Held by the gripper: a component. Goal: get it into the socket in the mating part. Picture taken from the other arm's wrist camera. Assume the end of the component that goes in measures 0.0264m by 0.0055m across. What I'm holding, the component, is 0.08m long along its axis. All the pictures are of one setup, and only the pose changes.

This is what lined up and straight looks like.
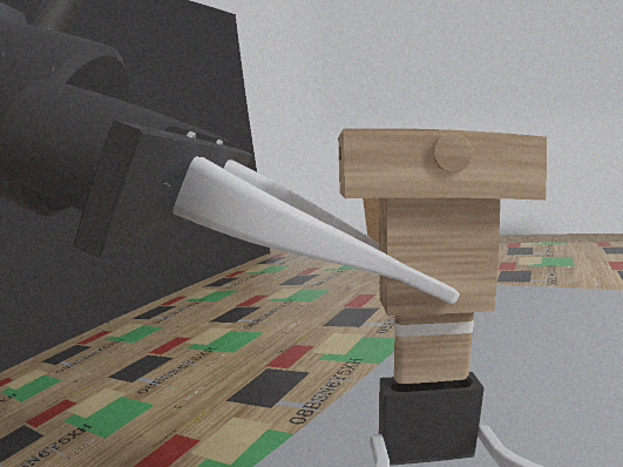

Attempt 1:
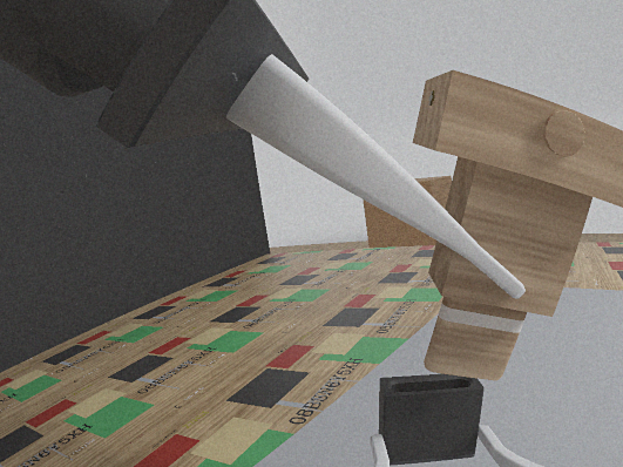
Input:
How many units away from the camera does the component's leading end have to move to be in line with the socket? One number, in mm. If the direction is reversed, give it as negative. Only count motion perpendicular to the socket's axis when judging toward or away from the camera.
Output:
+12
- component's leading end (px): (463, 372)

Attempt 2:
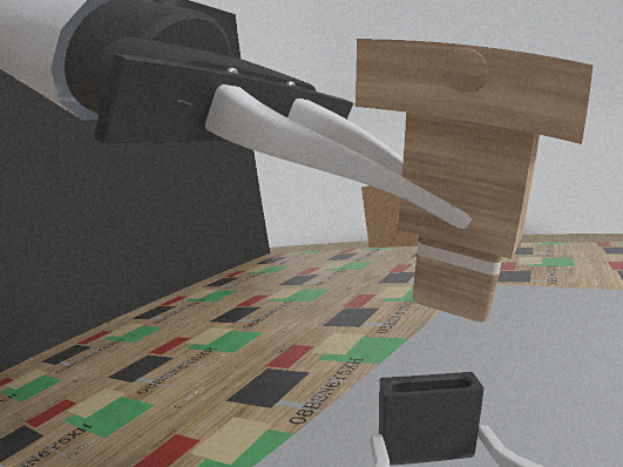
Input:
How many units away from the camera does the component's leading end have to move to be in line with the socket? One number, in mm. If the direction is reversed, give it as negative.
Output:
-1
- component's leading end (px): (449, 308)

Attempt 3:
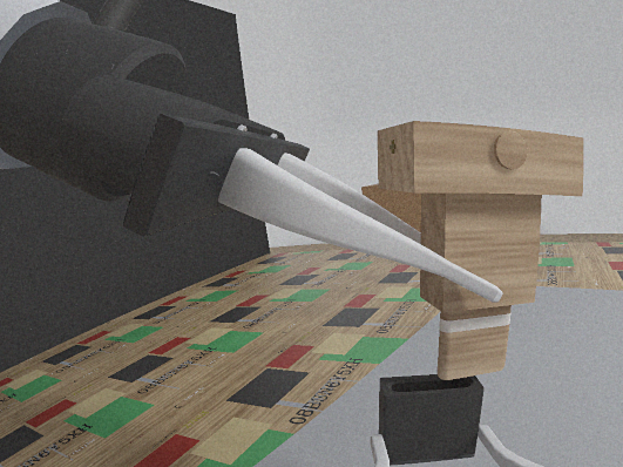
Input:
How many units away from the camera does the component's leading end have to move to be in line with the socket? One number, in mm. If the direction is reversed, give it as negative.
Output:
-4
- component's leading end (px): (471, 372)

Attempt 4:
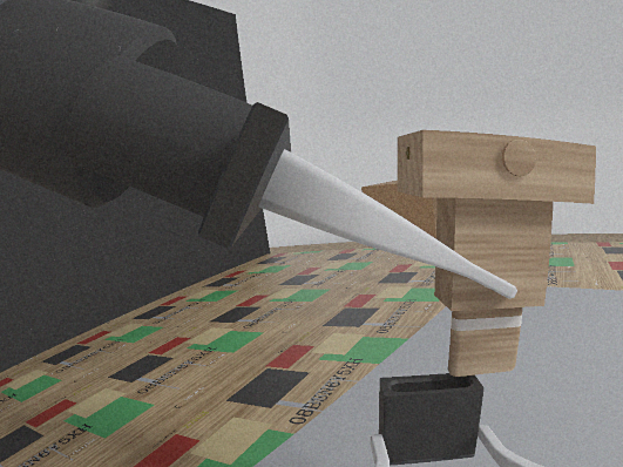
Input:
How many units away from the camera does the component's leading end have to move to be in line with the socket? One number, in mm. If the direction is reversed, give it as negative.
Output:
-10
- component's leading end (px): (482, 370)

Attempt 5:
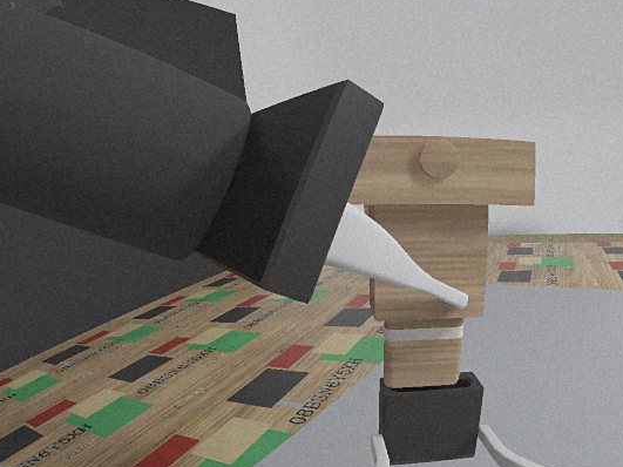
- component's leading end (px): (421, 382)

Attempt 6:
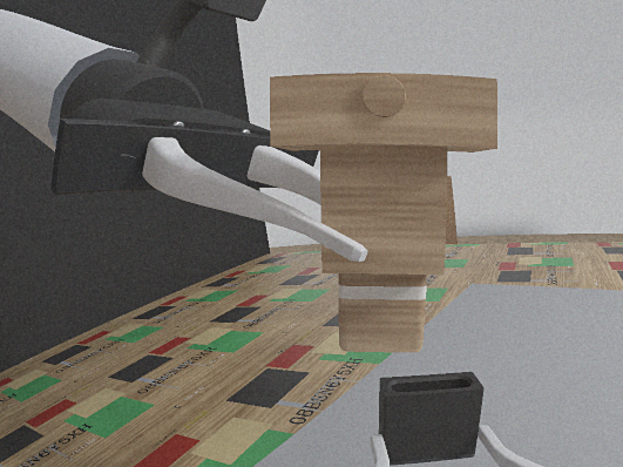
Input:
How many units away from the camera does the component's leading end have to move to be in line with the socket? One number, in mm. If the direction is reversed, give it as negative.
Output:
+8
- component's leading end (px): (380, 348)

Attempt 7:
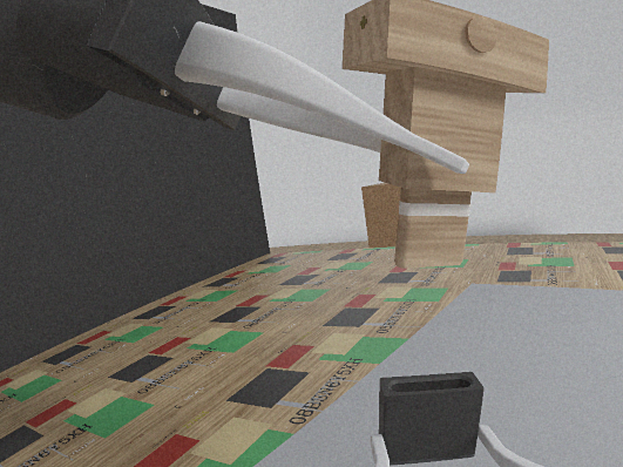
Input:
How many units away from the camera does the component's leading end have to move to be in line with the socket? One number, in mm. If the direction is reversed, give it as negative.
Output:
-9
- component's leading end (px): (429, 264)
